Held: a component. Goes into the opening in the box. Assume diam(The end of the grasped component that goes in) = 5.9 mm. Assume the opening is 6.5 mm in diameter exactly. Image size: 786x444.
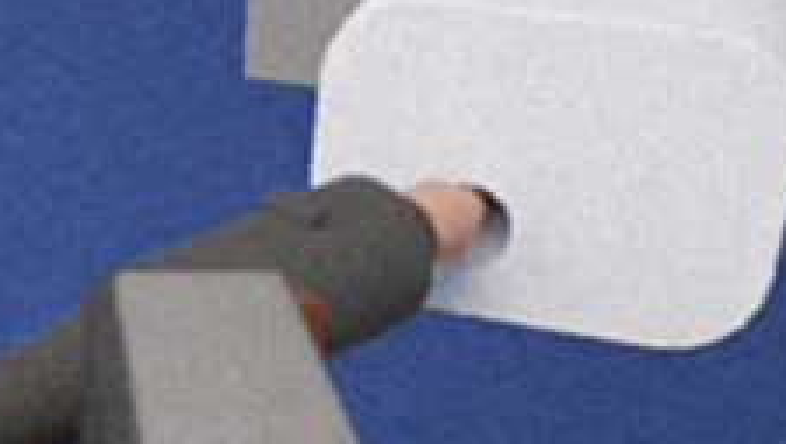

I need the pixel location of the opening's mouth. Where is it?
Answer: [464, 226]
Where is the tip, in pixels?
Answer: [465, 207]
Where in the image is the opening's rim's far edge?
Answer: [444, 263]
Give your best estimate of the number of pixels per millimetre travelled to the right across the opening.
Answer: 14.6
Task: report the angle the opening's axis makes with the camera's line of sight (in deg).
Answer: 25 degrees
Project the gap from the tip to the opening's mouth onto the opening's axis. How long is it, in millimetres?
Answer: 0.8 mm
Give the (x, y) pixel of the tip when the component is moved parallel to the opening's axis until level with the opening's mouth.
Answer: [468, 203]
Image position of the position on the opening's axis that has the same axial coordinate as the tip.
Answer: [462, 230]
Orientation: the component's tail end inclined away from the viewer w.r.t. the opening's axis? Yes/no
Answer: Yes
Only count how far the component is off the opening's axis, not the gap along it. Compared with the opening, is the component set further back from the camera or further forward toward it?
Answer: Further forward
